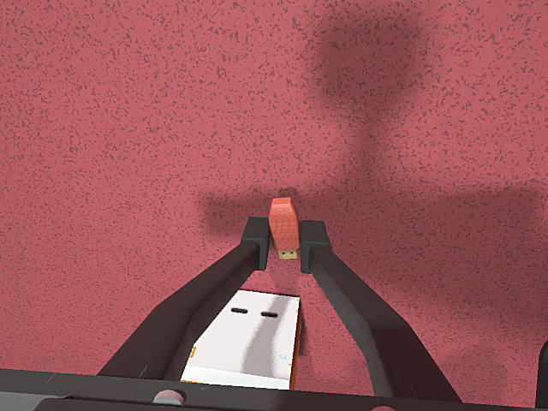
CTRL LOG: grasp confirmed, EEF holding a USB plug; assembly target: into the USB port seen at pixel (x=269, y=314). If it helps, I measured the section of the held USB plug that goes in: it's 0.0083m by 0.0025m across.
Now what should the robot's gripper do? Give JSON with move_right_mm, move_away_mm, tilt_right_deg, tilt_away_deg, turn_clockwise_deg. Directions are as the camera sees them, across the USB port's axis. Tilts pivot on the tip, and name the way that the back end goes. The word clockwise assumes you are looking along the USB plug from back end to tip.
{"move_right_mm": -7.7, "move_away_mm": 4.2, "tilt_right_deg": 9, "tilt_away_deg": -2, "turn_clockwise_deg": 5}
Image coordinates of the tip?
[288, 257]
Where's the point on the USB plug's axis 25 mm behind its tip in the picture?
[282, 208]
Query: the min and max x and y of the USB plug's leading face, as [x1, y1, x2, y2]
[279, 255, 297, 259]
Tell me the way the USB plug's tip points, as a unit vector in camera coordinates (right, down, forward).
[0.12, 0.87, 0.49]
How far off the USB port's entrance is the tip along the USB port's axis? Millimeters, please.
41.7 mm
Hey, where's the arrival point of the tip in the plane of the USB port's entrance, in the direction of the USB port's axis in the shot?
[284, 322]
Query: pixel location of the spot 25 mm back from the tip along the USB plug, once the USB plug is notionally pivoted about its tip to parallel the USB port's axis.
[291, 210]
